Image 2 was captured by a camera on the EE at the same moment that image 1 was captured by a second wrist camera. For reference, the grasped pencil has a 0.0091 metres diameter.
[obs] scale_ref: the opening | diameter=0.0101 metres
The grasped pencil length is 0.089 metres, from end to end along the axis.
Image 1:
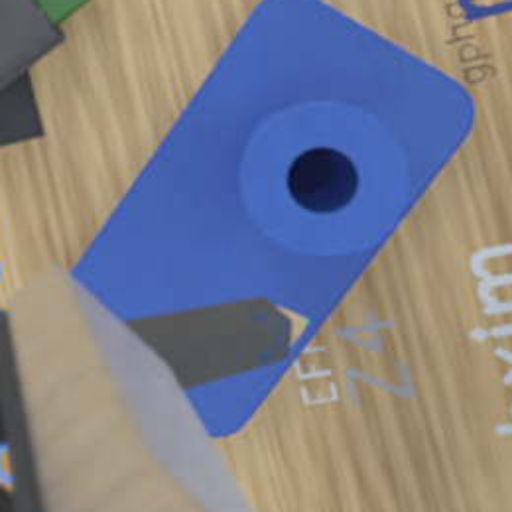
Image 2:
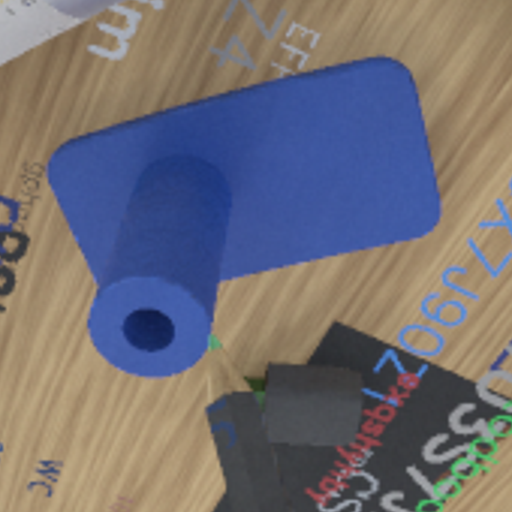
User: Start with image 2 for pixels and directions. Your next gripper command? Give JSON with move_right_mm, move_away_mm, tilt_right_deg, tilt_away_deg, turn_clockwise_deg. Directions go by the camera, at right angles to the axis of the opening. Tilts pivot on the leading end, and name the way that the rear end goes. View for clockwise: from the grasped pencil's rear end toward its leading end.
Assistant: {"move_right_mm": -11.1, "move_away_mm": 14.5, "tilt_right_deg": -21, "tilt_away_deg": -15, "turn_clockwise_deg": 0}
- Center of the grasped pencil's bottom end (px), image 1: (304, 321)
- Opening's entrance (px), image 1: (322, 180)
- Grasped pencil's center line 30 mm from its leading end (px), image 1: (197, 347)
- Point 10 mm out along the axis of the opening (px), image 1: (328, 184)
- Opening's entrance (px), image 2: (148, 330)
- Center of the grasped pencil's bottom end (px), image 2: (212, 335)
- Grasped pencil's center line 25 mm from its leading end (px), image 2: (250, 467)
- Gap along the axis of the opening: 17.8 mm
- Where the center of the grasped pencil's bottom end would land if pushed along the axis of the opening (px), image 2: (221, 278)
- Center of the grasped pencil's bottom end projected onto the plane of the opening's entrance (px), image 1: (297, 298)
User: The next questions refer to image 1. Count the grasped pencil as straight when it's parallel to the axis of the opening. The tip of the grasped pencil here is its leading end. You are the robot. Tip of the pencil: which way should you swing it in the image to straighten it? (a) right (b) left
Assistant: b
